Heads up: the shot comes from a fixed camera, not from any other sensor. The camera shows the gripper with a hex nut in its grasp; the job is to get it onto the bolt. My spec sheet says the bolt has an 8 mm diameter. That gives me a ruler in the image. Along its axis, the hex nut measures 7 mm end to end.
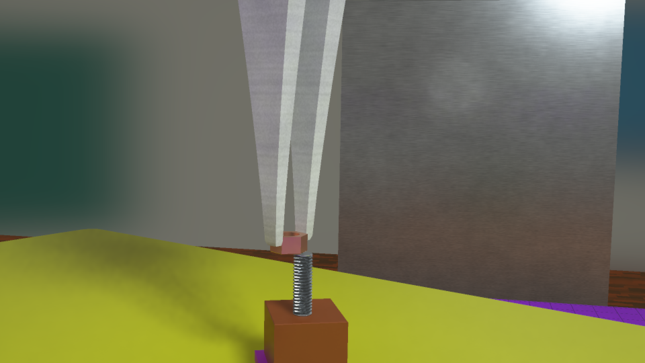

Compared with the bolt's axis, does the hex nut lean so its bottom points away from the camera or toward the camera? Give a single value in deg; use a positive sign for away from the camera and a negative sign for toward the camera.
0
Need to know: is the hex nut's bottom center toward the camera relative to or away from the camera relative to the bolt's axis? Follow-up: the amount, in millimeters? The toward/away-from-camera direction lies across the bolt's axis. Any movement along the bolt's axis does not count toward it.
Toward, 6.5 mm
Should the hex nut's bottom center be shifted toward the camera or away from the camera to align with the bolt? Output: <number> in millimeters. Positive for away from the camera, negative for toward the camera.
6.5
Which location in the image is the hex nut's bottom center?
(288, 251)
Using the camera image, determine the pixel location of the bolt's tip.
(303, 253)
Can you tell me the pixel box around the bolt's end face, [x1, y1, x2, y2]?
[293, 251, 312, 255]
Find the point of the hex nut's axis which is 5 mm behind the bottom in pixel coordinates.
(288, 238)
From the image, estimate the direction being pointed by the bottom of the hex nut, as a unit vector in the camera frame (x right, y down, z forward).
[-0.02, 0.99, 0.11]
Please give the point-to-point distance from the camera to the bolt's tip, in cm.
30.8 cm
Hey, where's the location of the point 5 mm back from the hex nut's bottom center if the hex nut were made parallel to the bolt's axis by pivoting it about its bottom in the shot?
(288, 238)
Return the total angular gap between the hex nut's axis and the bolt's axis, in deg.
0°
